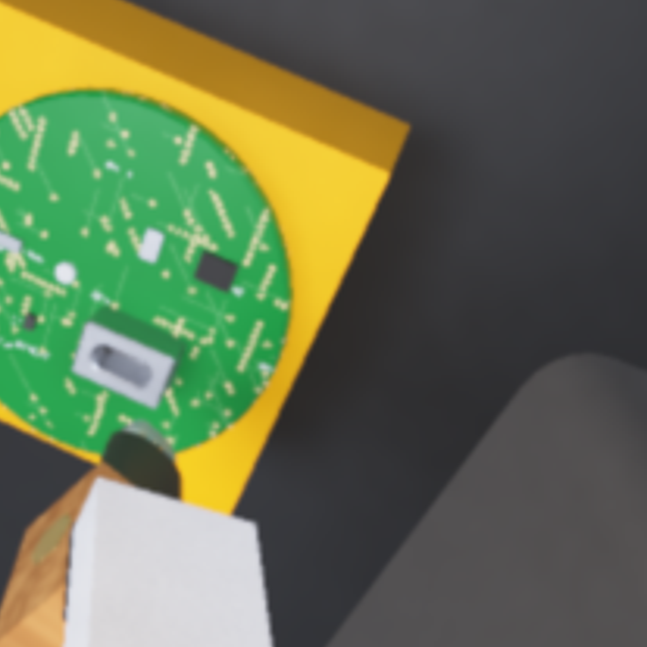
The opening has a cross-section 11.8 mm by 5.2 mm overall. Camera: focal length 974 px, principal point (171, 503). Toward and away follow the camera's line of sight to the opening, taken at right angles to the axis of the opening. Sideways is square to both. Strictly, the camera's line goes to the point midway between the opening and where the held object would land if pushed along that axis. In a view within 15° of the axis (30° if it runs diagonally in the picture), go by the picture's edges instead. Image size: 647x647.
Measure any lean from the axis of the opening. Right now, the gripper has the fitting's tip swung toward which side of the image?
Left
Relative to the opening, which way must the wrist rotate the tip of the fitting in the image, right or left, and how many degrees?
Right, 11 degrees
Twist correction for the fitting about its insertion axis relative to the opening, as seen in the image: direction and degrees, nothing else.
counterclockwise 25°
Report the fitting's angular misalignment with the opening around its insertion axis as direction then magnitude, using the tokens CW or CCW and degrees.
CW 25
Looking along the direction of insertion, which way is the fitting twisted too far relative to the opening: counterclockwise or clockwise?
clockwise
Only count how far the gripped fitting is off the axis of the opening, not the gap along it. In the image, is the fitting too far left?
No
